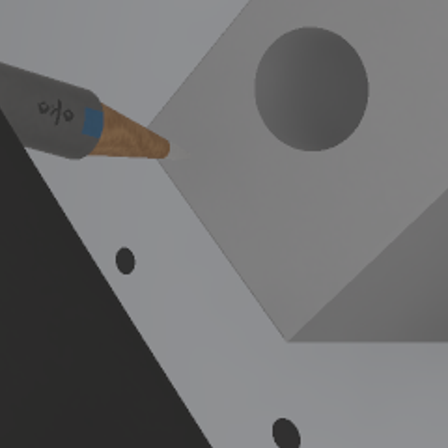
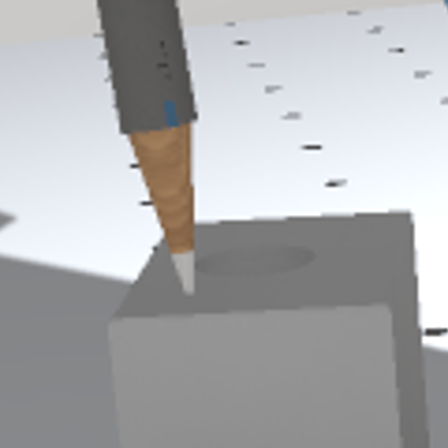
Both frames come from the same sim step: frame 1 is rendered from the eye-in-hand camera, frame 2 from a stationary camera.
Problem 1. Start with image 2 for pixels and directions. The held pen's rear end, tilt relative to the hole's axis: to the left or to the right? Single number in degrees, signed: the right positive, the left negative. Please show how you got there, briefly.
Leading end at (189, 293)
20 mm back along its center line: (156, 110)
If it were straight, that would be at (171, 110)
The difference has a component of 15.5 px to the left
At about 9.53 px/mm, that's 15.5 / 9.53 = 1.6 mm
Its rear end leans asin(1.6 / 20) = 5° that way, so its leading end points to the right
Answer: -5
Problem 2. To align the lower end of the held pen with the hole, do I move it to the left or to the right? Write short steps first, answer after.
Leading end at (189, 293), hole at (255, 260)
Gap along the axis ≈ 1.1 mm
Pushed straight in, it lands at (190, 303)
Its miss has a component of 68.1 px to the left
Scale that way ≈ 9.06 px/mm
Offset = 68.1 / 9.06 = 7.5 mm
Answer: Right
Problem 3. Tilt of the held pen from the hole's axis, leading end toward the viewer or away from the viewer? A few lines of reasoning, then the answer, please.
If it were straight, the held pen would be seen about 75° from end-on
It's seen about 80° from end-on
Its rear end leans 80 - 75 = 5° away from the viewer, so its leading end points toward the viewer
Answer: Toward
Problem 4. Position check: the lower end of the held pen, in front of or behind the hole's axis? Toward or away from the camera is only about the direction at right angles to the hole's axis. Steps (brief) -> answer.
Image 2: leading end at (189, 293), hole at (255, 260)
Image 1: leading end at (188, 156), hole at (308, 88)
Let g be the gap along the axis, d the offset away from image 2's camera, and s the offset to the right in image 2
s ≈ -7.5 mm
In image 2 it looks -2.9 mm out along the axis: 0.97 g + 0.25 d = -2.9
In image 1 it looks 11.0 mm across the axis (down is positive): -0.9 d + 0.44 s = 11.0
Solving: g = 1.1 mm, d = -15.9 mm
Answer: In front
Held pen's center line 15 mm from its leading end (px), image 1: (98, 129)
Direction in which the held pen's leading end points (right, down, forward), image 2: [0.16, 0.97, 0.18]
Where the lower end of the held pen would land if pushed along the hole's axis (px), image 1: (194, 157)
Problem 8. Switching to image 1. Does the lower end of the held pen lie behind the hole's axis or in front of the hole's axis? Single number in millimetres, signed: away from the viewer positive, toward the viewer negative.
14.5
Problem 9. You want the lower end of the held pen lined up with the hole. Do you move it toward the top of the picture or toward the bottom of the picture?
Up
